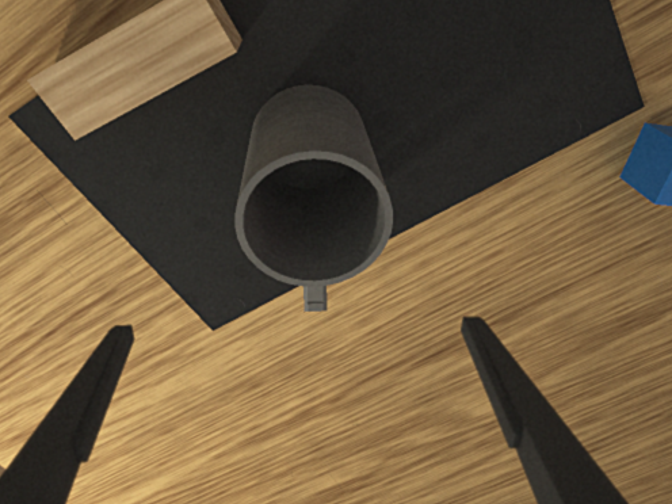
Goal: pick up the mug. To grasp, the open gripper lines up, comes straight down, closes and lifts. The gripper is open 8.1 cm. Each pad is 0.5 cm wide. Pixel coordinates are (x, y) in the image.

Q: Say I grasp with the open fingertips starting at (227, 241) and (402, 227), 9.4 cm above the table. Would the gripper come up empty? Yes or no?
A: No
